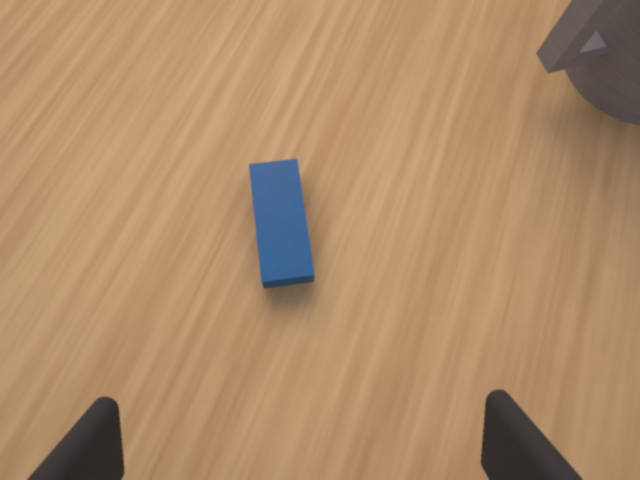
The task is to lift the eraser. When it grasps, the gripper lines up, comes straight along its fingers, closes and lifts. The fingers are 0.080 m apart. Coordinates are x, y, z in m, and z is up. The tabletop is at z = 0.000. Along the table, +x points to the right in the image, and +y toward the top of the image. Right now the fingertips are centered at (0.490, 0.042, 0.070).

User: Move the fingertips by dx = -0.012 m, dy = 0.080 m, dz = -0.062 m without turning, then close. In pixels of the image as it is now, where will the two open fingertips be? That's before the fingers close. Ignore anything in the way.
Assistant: (181, 212) and (373, 211)

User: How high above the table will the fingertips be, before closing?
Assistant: 0.008 m

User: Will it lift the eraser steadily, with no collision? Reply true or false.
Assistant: true

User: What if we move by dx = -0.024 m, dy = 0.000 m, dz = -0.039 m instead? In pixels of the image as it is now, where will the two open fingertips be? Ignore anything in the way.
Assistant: (93, 425) and (356, 420)

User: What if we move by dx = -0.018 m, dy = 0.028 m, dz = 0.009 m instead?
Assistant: (44, 304) and (405, 300)

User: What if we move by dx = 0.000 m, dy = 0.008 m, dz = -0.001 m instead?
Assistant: (129, 400) and (477, 393)

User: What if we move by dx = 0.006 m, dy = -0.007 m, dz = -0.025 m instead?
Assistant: (178, 457) and (472, 450)

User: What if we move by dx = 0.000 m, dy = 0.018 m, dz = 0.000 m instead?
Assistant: (134, 354) and (473, 349)

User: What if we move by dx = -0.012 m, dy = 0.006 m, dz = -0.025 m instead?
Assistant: (120, 404) and (405, 399)
